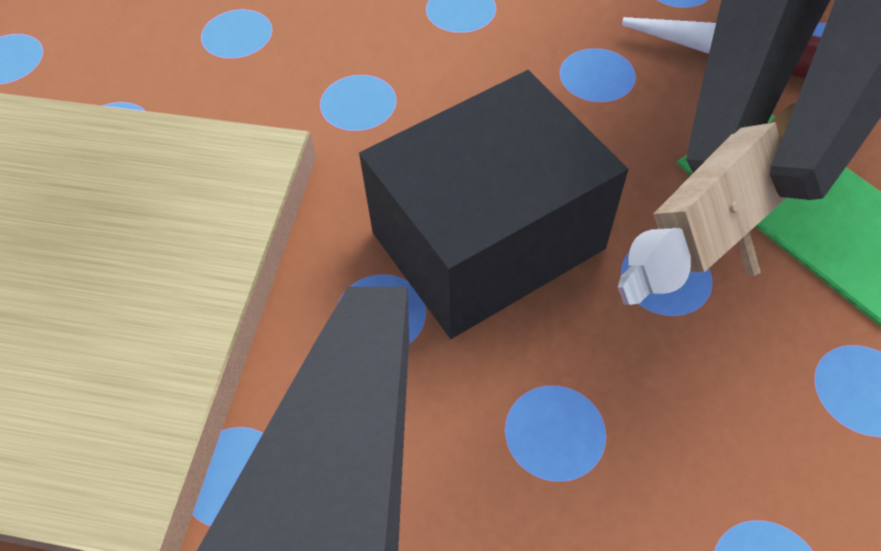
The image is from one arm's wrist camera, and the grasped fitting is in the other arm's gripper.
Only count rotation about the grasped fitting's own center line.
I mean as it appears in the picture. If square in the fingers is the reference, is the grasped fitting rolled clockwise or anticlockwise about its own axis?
anticlockwise

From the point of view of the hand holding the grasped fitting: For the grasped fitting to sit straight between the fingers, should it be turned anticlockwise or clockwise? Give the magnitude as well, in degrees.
12.1 degrees anticlockwise

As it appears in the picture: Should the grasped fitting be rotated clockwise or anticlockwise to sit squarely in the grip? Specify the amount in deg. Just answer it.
12.1 degrees clockwise
